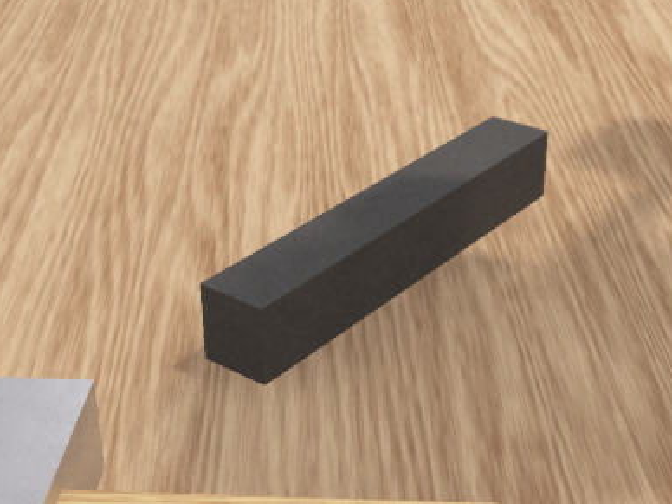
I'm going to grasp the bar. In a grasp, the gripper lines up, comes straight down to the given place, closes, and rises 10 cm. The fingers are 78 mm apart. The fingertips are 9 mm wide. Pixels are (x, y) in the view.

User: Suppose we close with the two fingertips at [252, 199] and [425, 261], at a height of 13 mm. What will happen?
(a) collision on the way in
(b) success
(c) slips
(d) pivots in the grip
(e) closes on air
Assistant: b
